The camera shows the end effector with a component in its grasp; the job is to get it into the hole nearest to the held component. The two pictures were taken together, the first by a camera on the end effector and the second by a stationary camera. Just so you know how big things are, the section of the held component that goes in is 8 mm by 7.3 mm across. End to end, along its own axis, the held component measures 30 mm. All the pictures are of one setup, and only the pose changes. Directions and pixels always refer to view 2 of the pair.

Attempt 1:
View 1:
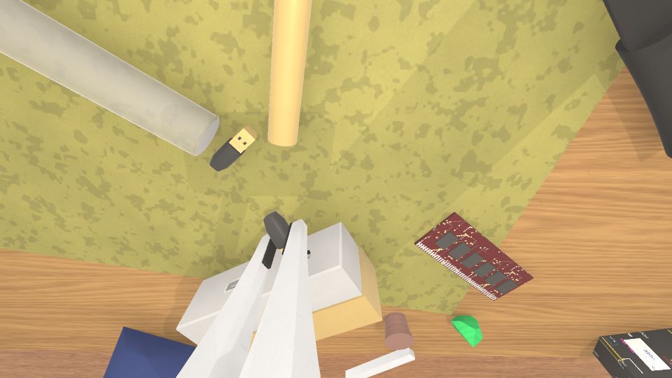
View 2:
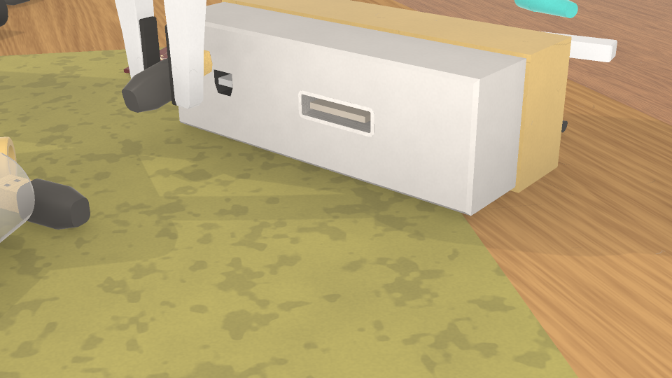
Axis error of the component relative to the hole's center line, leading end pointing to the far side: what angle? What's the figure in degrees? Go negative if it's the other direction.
-5
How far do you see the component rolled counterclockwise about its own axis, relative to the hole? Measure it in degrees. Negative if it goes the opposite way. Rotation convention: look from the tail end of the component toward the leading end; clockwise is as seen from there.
0
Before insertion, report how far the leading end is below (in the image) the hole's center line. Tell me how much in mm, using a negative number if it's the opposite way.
-9.2
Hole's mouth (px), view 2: [223, 83]
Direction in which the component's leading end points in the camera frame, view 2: [0.63, -0.50, 0.59]
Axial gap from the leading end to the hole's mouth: 6.7 mm

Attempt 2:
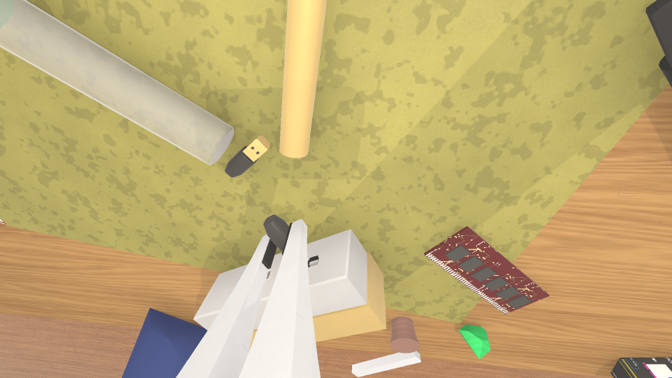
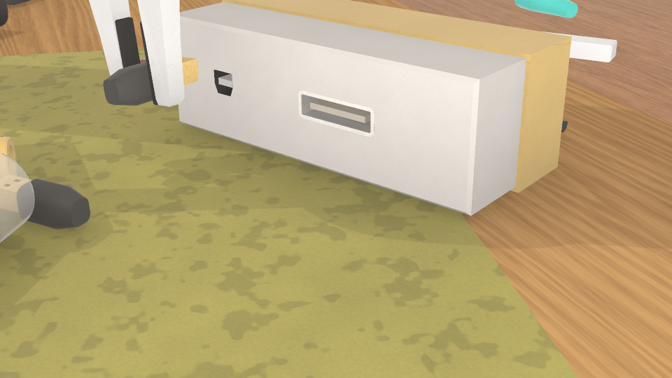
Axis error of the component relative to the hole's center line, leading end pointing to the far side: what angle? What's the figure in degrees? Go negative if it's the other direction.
0
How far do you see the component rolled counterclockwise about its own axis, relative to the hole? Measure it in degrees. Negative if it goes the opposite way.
6
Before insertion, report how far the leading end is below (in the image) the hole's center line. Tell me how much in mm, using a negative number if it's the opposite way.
-7.4
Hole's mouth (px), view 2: [223, 83]
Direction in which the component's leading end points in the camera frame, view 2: [0.64, -0.32, 0.70]
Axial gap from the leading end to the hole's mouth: 12.8 mm

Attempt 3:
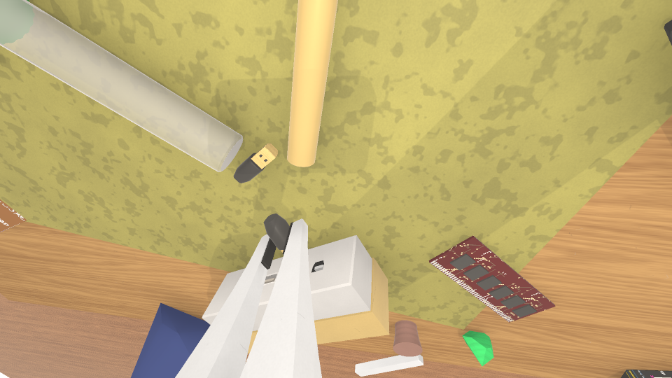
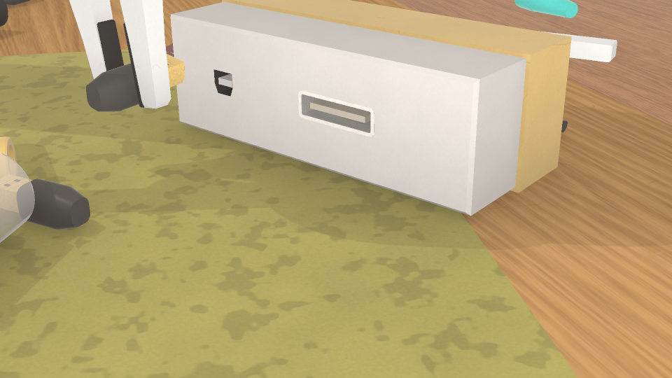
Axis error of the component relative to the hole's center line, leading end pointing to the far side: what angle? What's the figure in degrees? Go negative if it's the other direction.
-3
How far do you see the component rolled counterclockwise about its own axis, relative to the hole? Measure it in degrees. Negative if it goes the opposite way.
-8
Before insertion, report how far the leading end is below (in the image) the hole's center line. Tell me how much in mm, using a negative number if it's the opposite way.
-8.6
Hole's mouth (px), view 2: [223, 83]
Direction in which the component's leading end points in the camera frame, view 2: [0.67, -0.37, 0.65]
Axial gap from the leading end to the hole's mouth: 18.9 mm

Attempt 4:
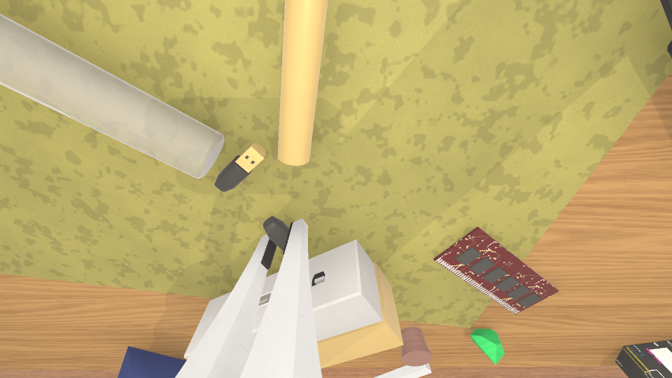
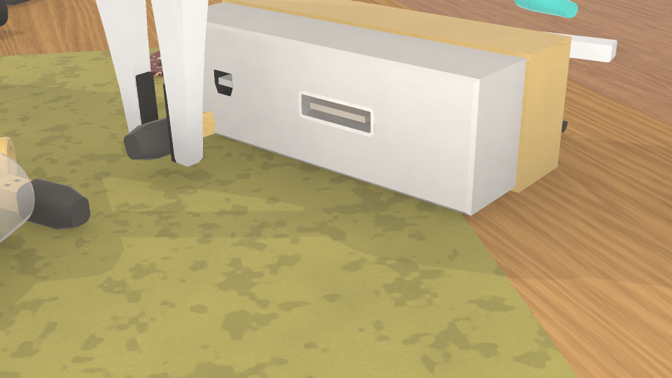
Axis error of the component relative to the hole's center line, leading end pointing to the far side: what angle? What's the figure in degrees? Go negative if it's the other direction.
3
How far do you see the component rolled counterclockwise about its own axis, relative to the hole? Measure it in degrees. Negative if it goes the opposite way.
18
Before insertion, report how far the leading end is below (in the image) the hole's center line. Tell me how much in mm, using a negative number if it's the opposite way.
10.4
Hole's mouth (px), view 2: [223, 83]
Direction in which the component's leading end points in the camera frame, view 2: [0.61, -0.29, 0.74]
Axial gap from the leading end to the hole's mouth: 12.3 mm
